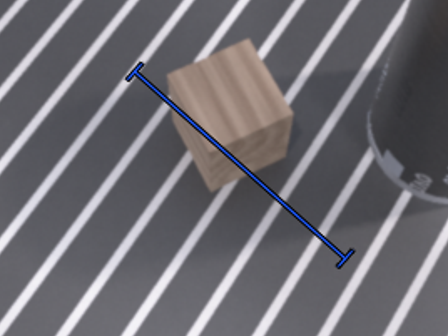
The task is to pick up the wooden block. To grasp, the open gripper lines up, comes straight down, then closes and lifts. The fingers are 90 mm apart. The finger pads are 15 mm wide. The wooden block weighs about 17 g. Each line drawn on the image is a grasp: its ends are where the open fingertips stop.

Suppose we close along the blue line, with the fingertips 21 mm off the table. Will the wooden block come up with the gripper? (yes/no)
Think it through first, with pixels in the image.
Open fingertips: [134, 71] and [345, 258]
Way in: clear.
The fingers overlap it by 13 mm from their tips.
Width at the pads: 29 mm
Once gripped, the pads press on it head-on.
Weight: about 17 g
Center of mass: [229, 117], 11 mm horizontally from the middle of where it's gripped
The pads can hold that.
Answer: yes
